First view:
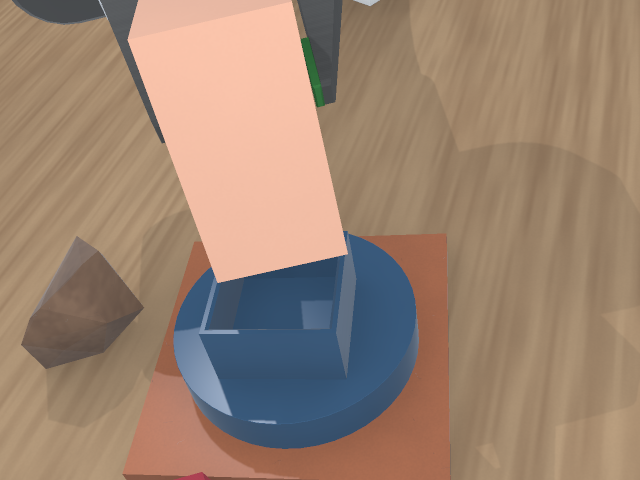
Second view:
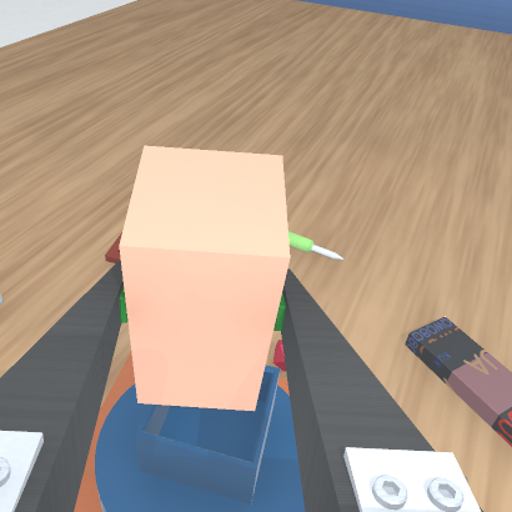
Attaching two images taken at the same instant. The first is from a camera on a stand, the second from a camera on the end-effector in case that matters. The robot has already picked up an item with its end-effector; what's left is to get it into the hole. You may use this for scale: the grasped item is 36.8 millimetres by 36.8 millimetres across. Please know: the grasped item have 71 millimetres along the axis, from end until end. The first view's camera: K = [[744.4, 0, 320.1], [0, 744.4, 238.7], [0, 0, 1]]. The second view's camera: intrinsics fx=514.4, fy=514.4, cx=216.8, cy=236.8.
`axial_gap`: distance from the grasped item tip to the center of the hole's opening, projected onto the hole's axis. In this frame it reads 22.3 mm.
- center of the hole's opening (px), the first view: [276, 280]
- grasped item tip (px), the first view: [278, 229]
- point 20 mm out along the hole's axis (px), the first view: [263, 236]
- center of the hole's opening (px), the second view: [212, 399]
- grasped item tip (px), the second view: [200, 356]
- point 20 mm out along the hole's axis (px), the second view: [214, 363]
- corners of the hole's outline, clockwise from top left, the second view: [180, 348], [272, 371], [251, 460], [145, 430]
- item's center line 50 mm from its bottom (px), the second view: [206, 256]
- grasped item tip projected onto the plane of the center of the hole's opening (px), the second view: [199, 395]
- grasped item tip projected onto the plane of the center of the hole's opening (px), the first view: [292, 279]
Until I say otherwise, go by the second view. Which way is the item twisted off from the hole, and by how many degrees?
Counterclockwise, 14°
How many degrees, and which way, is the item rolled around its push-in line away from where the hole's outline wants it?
14° counterclockwise.
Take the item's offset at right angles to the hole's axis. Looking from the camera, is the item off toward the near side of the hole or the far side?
Far side
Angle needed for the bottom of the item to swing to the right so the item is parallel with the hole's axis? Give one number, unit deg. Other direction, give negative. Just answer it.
1
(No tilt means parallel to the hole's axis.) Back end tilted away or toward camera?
toward
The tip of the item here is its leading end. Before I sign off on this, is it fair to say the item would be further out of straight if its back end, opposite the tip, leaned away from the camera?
No
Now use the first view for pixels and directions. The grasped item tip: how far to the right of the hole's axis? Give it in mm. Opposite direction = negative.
5
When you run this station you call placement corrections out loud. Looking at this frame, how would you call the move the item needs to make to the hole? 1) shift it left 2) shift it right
1
